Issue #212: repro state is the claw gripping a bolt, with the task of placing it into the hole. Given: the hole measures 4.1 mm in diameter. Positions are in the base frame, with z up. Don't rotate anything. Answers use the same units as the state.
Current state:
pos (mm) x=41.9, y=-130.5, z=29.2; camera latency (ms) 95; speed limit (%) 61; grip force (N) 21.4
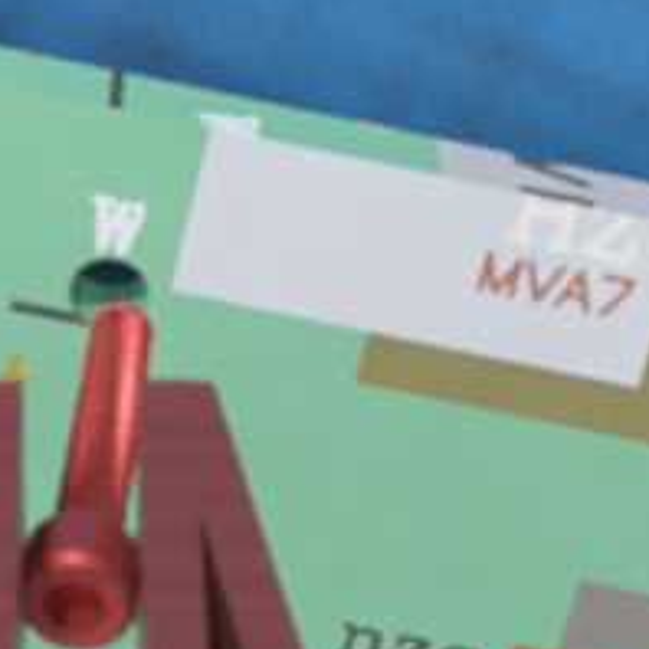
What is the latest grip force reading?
21.4 N
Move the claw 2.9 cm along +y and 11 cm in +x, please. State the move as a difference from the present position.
x=110.0, y=29.0, z=0.0
